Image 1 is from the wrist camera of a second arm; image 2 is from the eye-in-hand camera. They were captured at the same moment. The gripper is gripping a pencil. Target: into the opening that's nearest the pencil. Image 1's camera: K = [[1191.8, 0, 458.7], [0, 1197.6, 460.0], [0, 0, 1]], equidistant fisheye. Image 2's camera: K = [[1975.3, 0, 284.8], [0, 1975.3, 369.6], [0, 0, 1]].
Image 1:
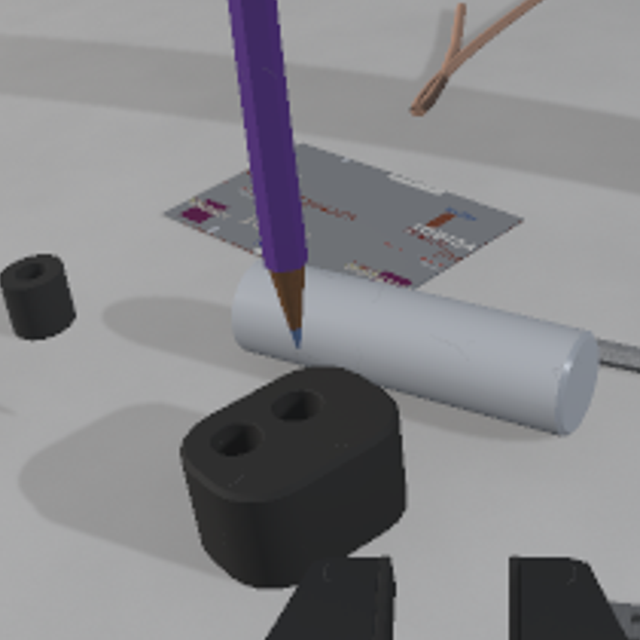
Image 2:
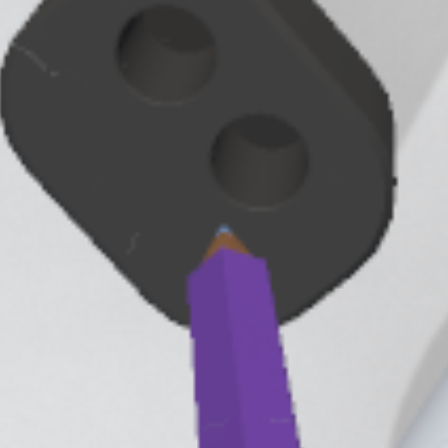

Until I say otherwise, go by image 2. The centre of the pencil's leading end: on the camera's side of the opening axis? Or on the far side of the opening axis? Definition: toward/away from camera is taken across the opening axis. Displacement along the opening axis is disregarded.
far side
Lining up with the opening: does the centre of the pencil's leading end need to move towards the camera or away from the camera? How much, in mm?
towards, 2.6 mm
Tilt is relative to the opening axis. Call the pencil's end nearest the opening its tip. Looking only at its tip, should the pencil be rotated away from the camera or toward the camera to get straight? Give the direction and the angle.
Toward the camera, 2°
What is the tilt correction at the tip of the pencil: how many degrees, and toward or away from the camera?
2° toward the camera
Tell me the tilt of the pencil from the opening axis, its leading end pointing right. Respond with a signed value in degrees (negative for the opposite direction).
-6
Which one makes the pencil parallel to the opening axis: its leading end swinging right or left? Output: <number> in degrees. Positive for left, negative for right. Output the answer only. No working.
-6
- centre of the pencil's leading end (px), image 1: [298, 347]
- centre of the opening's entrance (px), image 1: [297, 404]
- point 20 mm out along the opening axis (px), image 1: [282, 311]
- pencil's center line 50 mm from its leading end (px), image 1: [260, 65]
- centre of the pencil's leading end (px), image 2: [223, 230]
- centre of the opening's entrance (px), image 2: [260, 162]
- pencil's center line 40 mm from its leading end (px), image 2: [245, 403]
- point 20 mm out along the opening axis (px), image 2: [245, 229]
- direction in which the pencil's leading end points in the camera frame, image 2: [-0.07, -0.37, 0.93]
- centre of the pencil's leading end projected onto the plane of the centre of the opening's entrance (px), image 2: [235, 183]
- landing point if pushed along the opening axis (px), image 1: [308, 412]
